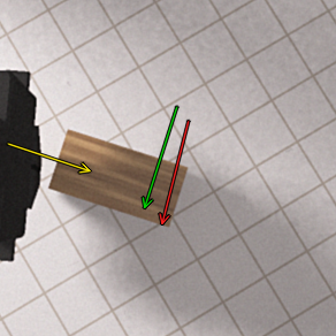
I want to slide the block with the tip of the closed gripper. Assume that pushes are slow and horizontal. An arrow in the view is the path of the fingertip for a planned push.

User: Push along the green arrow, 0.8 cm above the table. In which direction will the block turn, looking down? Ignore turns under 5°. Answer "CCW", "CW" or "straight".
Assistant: CW
